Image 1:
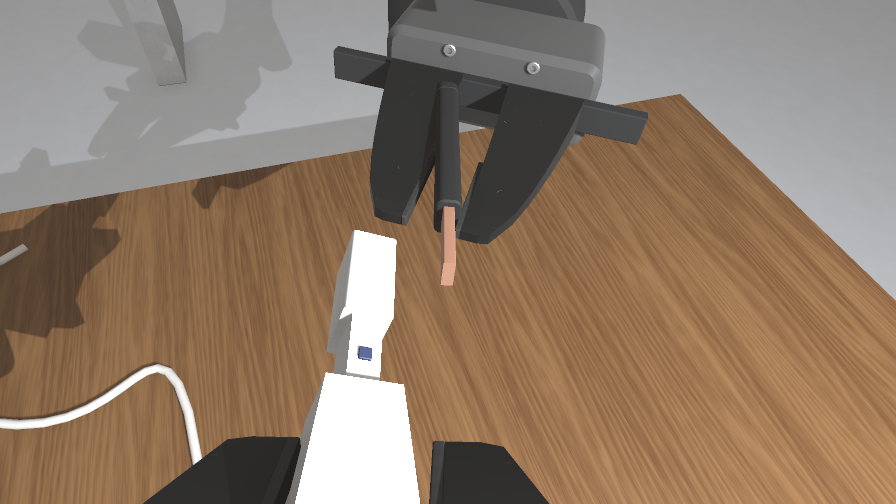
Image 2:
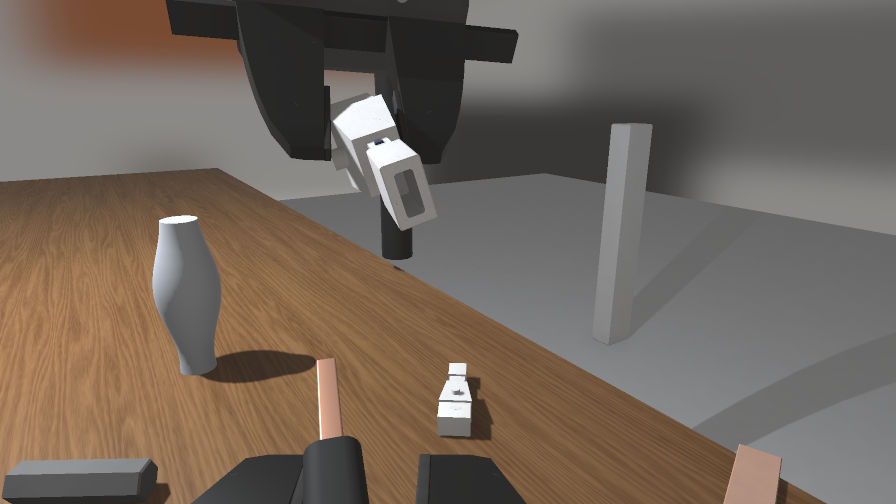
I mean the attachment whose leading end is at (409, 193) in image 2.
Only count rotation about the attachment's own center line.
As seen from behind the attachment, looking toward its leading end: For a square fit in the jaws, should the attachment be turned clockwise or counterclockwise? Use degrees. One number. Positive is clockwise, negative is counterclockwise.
-21
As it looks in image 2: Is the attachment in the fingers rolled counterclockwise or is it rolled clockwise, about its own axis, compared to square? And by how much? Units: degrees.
21° counterclockwise
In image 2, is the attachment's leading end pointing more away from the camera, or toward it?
Toward
